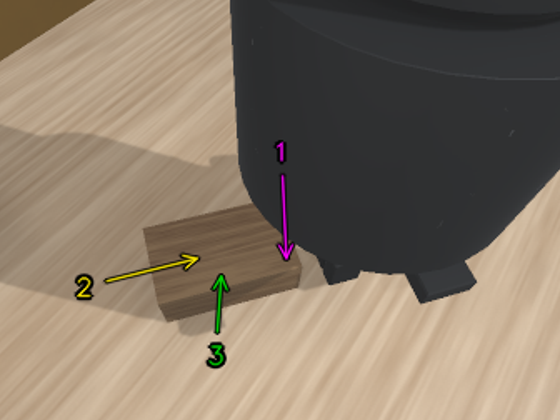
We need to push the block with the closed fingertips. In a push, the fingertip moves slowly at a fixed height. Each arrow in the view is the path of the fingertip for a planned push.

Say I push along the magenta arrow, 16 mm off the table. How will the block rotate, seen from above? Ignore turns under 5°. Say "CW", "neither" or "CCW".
CW
